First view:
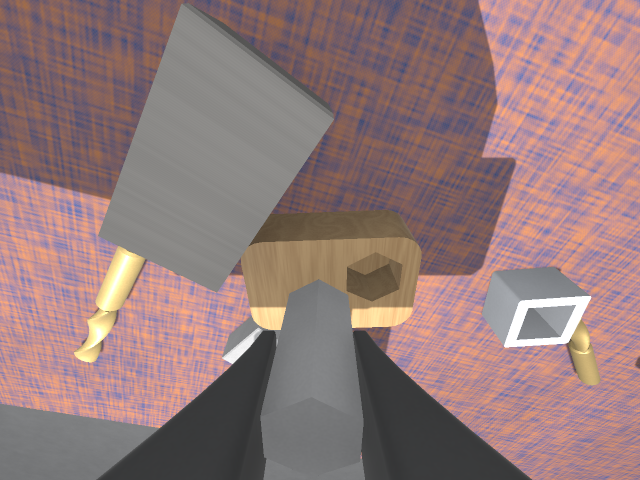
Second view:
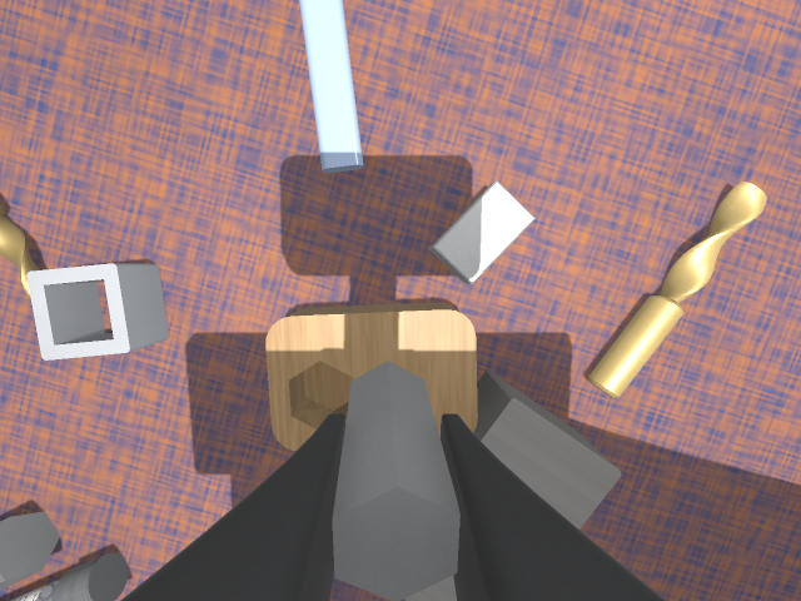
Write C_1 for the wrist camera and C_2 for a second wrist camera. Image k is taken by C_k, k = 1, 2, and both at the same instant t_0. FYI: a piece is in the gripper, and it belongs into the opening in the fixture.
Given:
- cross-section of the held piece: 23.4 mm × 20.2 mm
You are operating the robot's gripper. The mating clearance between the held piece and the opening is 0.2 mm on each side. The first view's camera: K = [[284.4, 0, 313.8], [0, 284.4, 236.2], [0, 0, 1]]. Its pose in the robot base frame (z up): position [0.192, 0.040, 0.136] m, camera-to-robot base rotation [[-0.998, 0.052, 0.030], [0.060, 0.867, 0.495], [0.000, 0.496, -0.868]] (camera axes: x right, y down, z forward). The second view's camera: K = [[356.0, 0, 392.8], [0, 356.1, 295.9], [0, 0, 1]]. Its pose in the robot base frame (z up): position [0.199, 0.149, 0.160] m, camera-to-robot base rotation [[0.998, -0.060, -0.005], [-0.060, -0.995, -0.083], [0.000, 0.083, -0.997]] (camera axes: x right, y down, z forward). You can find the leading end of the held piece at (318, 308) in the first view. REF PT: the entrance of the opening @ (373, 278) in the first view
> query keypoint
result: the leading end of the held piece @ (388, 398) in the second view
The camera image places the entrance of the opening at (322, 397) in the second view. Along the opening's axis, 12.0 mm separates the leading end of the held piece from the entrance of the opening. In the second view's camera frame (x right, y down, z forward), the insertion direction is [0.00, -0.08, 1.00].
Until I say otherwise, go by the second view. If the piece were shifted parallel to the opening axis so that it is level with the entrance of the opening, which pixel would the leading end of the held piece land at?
(388, 384)
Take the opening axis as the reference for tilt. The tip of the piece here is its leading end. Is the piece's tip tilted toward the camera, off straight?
Yes.
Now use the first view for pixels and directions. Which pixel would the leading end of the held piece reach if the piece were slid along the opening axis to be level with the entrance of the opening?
(318, 286)
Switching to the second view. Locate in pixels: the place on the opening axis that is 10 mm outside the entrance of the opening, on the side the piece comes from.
(315, 409)
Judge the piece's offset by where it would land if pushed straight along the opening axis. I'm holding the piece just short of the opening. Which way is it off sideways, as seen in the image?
Right.
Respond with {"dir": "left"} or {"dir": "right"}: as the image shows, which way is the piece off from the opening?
{"dir": "right"}
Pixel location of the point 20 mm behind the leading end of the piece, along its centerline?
(390, 444)
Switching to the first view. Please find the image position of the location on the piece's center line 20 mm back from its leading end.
(316, 349)
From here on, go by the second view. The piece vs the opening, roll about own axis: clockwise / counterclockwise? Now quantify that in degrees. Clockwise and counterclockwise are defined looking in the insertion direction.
2° clockwise
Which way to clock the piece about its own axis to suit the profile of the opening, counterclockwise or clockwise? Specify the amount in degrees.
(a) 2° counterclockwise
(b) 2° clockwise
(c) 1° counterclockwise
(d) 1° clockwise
a
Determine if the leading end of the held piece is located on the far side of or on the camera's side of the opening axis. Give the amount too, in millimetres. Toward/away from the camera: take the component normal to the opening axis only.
10.1 mm to the camera's side
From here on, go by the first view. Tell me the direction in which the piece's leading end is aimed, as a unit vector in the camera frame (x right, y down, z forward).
[0.05, -0.35, 0.94]
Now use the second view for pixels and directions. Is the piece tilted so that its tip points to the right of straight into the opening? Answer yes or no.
no
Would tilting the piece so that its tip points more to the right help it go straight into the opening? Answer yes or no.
yes
